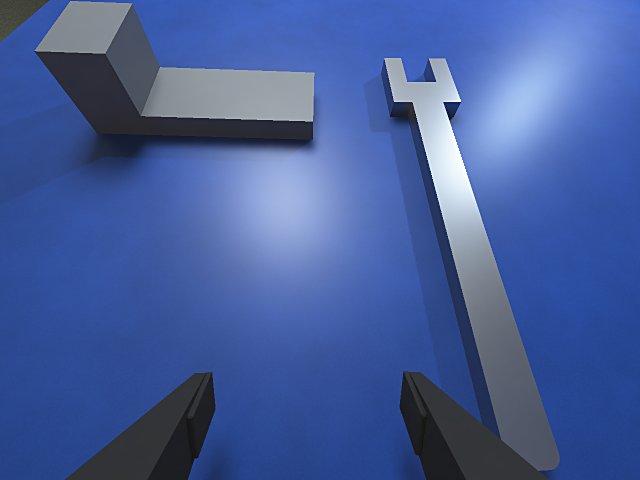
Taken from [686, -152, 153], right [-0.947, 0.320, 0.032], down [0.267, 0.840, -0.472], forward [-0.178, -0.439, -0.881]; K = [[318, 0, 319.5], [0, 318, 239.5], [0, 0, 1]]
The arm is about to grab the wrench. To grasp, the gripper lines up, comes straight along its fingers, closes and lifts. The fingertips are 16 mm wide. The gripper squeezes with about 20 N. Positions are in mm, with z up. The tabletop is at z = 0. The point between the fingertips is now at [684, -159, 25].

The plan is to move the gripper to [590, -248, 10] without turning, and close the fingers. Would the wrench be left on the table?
No.

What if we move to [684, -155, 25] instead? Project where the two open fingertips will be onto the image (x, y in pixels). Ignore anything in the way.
[216, 401] and [405, 400]

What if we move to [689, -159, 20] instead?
[205, 393] and [386, 392]
